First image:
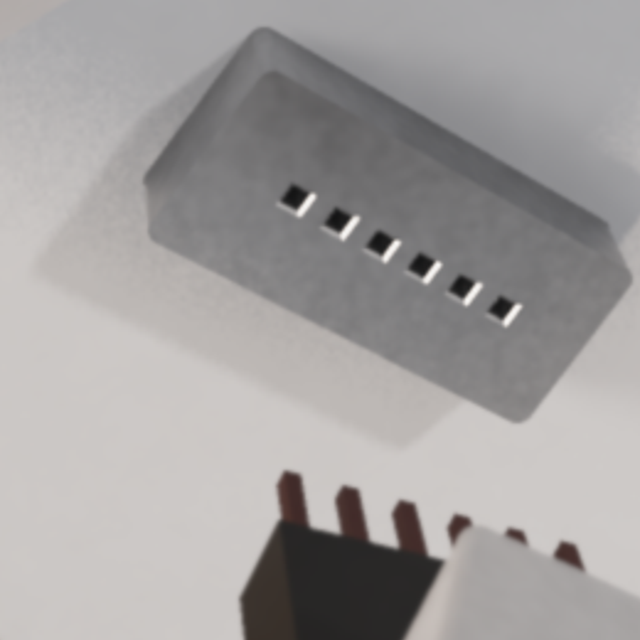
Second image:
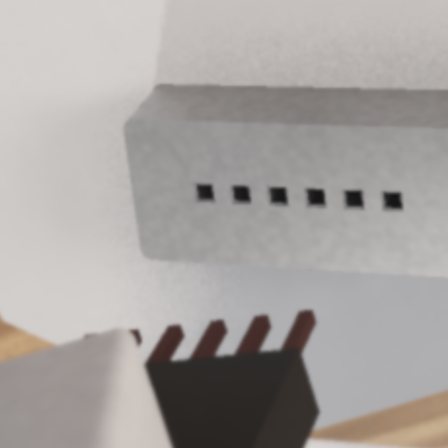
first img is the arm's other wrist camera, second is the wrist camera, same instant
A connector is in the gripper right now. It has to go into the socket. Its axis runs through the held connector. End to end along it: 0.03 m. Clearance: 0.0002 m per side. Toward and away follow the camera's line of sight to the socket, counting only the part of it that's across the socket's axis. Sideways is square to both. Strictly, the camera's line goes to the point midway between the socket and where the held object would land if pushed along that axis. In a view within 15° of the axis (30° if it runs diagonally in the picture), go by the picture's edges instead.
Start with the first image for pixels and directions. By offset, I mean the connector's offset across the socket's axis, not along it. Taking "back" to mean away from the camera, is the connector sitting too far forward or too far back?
too far back

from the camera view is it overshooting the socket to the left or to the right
to the left

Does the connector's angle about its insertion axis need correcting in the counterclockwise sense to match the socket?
No.
